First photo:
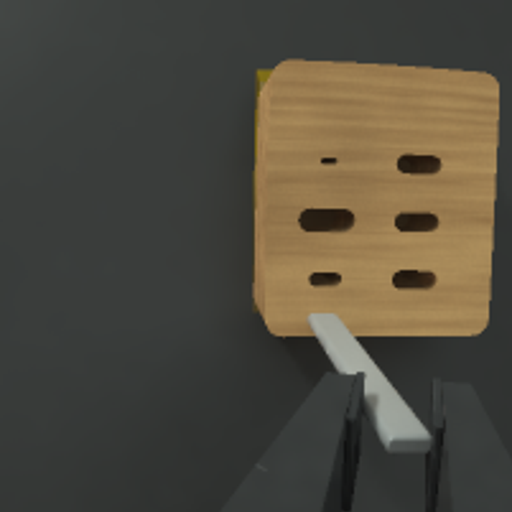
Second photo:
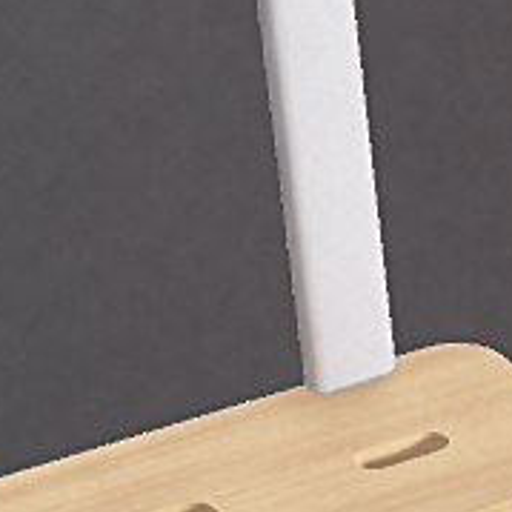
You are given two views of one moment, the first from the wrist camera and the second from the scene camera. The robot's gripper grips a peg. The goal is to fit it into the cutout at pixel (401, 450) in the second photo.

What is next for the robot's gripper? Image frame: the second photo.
Swing the peg's tail end 3.0° to the right and 3.5° toward the viewer, pivoting on its leading end. Roll it 2.0° anticlockwise, as seen from its tail end. Shift the peg 0.0037 m to the right and 0.0087 m toward the viewer. Then guide it straight in.
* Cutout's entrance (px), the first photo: [325, 279]
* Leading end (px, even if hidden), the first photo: [322, 319]
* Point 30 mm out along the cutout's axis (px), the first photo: [345, 294]
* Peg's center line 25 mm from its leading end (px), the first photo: [341, 345]
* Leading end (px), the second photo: [350, 380]
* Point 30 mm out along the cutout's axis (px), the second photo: [382, 104]
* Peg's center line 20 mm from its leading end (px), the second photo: [323, 150]
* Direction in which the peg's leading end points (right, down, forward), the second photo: [0.13, 0.89, 0.43]
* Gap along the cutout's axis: 0.0018 m
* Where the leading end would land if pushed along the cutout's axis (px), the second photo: [352, 400]
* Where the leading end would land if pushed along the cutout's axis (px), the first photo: [321, 318]
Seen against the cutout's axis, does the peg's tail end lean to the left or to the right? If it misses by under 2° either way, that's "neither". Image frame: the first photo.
neither
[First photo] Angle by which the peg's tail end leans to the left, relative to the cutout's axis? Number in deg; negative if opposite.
-0.9
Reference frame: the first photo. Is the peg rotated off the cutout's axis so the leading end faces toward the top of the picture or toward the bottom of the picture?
Up
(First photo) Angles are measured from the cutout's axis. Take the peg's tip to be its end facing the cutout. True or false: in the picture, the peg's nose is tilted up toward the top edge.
True
